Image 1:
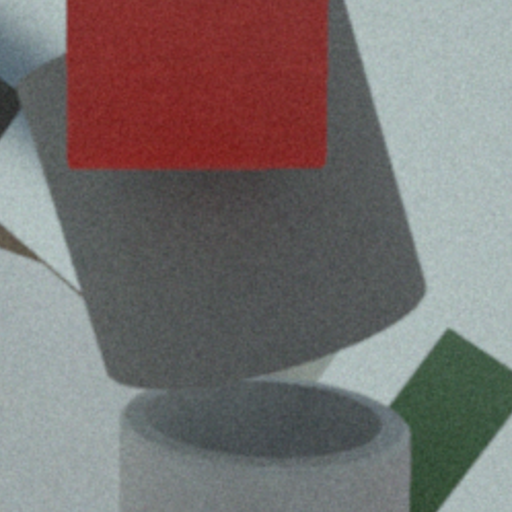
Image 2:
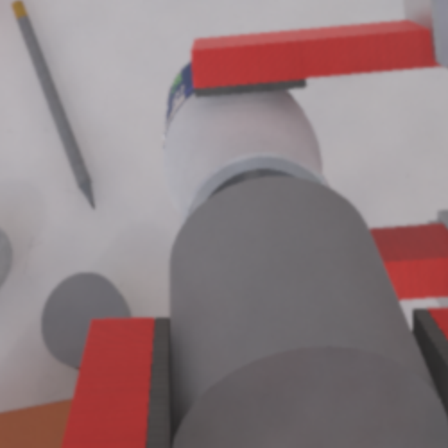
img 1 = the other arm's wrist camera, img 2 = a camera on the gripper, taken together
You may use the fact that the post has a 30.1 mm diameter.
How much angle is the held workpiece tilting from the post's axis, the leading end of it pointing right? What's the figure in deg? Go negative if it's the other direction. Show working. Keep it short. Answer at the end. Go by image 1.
Leading end at (260, 324)
10 mm back along its center line: (232, 234)
If it were straight, that would be at (260, 230)
The difference has a component of 27.8 px left
At about 9.67 px/mm, that's 27.8 / 9.67 = 2.9 mm
Its tail end leans asin(2.9 / 10) = 17° that way, so its leading end points right
=> 17
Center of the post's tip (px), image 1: (259, 413)
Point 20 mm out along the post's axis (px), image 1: (261, 226)
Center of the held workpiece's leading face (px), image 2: (271, 263)
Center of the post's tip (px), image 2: (263, 237)
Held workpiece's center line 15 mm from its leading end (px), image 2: (287, 342)
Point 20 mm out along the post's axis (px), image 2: (280, 296)
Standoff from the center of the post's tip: 9.6 mm
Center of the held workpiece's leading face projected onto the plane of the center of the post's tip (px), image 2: (264, 237)
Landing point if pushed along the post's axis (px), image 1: (259, 413)
